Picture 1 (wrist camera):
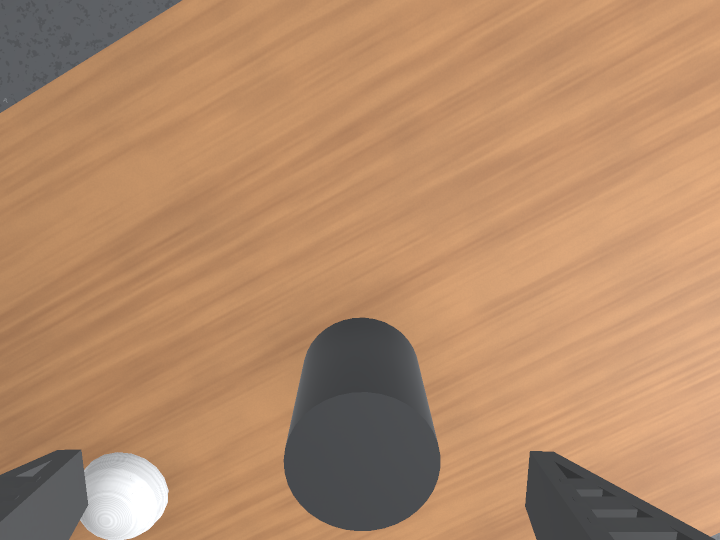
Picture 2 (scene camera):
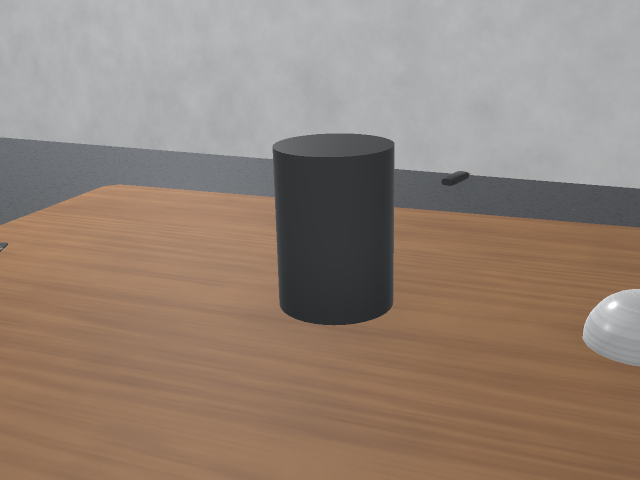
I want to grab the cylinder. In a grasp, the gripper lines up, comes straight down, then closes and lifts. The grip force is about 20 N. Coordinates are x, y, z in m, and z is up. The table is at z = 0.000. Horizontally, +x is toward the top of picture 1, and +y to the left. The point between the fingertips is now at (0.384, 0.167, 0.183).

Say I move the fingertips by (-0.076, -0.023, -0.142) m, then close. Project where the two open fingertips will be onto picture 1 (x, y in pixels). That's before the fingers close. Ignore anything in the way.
(287, 441) and (480, 442)

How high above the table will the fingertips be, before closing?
0.041 m

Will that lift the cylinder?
Yes.
